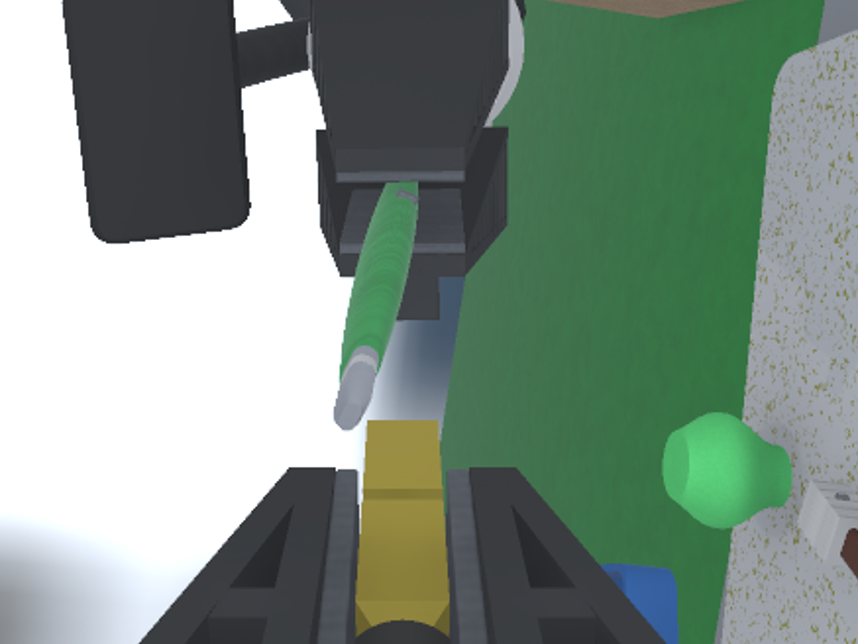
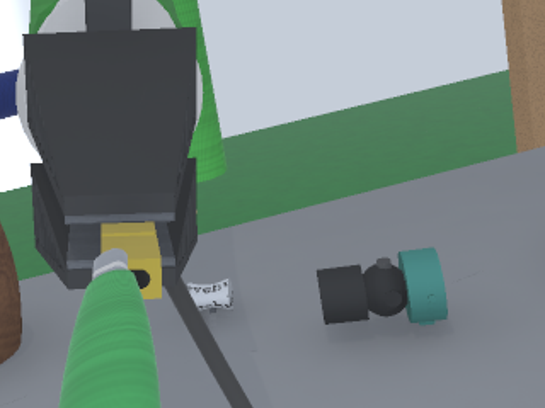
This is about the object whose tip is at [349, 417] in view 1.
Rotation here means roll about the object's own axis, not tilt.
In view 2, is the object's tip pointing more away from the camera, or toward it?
Away

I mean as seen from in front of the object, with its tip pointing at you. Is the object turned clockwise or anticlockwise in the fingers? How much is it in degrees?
Clockwise, 26°

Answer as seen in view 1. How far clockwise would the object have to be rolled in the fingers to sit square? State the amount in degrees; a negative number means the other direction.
-26
